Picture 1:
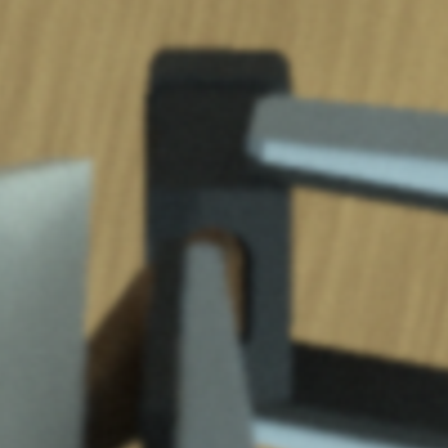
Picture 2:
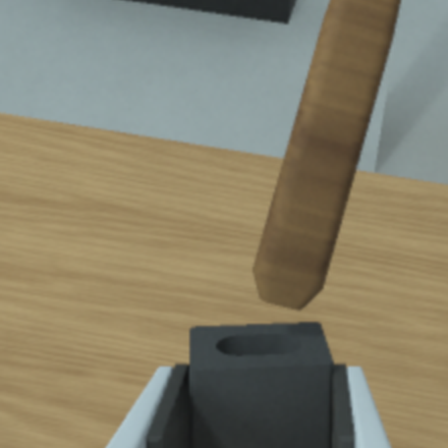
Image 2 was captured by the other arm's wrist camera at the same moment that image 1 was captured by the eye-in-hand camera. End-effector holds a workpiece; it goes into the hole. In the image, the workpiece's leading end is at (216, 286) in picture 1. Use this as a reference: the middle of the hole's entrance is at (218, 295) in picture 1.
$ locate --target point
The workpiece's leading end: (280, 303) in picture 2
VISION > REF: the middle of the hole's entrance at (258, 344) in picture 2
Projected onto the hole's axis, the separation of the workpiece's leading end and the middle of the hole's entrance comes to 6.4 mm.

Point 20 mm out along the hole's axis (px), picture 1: (217, 380)
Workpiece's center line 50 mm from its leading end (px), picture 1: (151, 349)
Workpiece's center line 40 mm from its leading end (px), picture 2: (350, 56)
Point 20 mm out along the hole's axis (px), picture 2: (259, 219)
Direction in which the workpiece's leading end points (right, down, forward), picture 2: [-0.27, 0.96, -0.04]
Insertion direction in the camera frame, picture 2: [-0.01, 1.00, 0.10]
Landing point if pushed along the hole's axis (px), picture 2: (280, 342)
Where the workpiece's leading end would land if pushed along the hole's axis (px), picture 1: (216, 262)

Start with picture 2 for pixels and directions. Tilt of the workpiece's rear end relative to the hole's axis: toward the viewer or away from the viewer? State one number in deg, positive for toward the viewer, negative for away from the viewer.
-7.2

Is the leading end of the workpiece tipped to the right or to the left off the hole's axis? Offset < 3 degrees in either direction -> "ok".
Left

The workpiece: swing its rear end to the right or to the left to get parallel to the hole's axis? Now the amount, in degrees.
Left, 15.4 degrees

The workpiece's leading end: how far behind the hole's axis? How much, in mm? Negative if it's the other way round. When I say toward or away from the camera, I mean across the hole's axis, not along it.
+0.5

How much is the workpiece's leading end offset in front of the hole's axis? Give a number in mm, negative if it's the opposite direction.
-0.5

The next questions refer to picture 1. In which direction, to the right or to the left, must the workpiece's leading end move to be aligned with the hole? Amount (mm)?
Right, 0.2 mm
